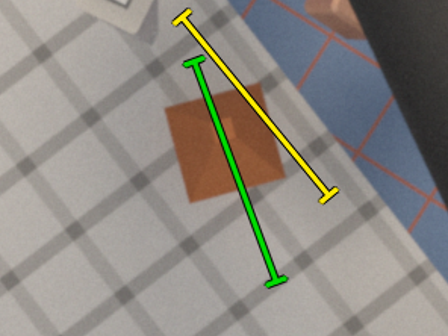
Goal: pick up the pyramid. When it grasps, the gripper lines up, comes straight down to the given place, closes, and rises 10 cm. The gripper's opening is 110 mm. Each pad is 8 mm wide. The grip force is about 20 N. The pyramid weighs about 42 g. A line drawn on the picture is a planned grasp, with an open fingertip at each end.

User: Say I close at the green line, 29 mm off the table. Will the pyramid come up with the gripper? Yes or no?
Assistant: Yes
